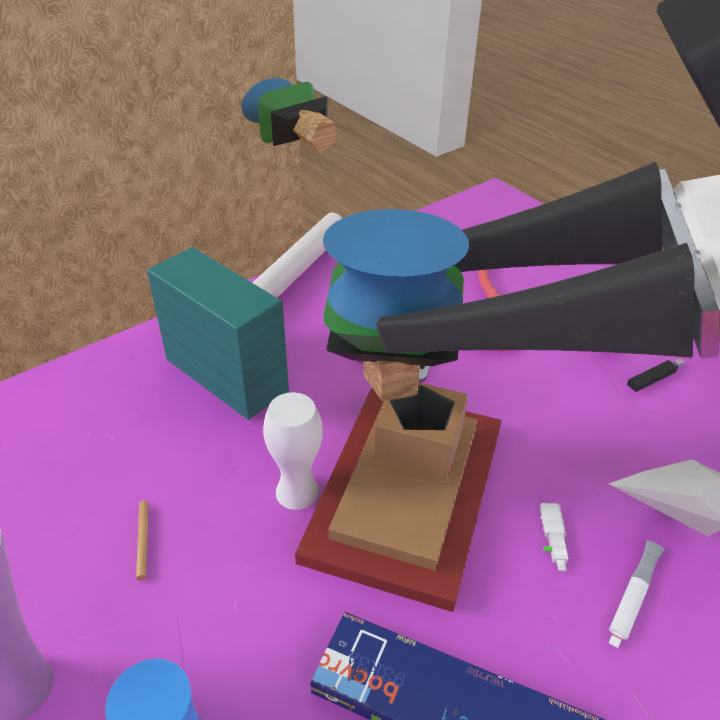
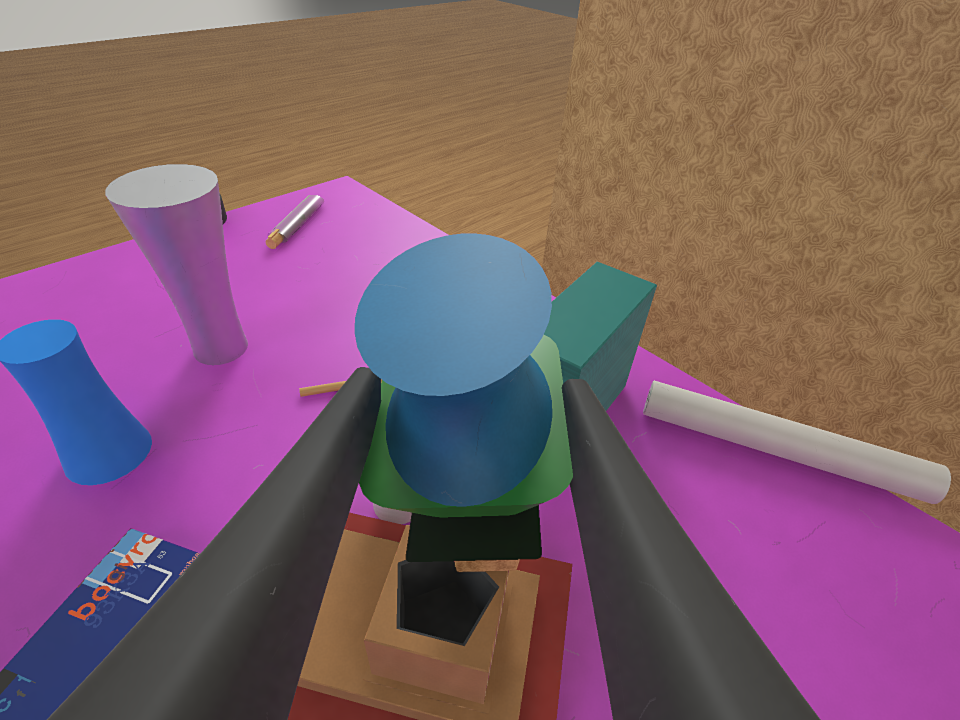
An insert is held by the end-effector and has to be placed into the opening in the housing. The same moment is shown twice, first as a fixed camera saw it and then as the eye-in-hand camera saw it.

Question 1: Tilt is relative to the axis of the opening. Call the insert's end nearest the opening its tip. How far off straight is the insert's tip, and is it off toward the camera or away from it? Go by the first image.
8°, away from the camera
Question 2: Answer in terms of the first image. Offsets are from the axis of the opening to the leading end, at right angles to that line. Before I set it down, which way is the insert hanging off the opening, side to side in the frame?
Left
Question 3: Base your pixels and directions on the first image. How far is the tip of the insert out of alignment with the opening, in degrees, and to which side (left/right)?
2 degrees, right
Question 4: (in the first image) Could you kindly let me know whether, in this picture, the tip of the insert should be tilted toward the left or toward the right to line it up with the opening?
The tip should be tilted toward the left.
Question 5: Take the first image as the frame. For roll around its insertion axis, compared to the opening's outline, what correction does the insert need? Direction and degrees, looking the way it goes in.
Clockwise 11°
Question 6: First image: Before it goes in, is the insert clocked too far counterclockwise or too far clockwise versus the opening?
counterclockwise
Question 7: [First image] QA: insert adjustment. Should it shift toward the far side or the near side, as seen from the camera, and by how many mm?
Near side, 12.8 mm
